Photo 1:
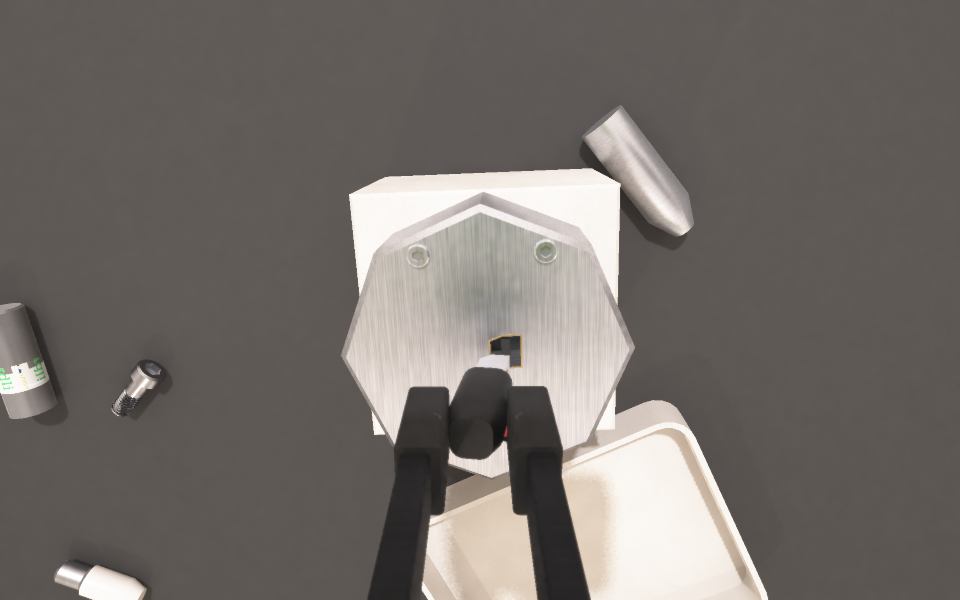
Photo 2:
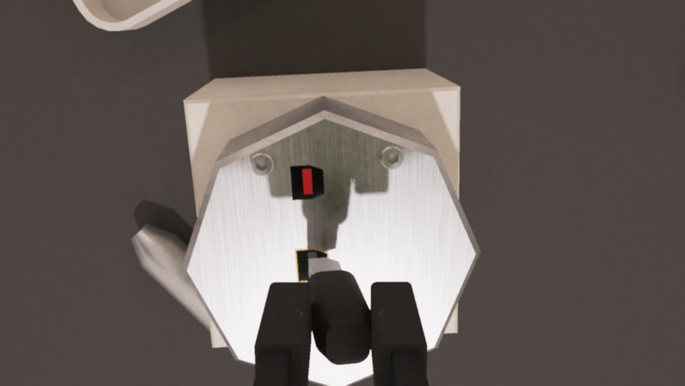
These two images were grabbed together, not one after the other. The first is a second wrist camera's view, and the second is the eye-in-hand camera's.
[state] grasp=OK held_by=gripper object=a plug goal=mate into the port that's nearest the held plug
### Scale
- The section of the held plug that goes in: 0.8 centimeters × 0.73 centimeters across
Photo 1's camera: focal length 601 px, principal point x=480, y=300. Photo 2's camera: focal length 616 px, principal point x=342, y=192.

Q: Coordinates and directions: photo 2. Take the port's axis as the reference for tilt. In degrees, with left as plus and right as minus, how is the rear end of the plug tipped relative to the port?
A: -7°

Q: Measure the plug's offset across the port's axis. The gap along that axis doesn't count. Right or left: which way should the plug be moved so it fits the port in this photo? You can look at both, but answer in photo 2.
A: left

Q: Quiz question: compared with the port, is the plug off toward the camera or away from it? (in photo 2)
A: Toward it

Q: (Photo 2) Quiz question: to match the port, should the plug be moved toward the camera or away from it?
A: Away from it
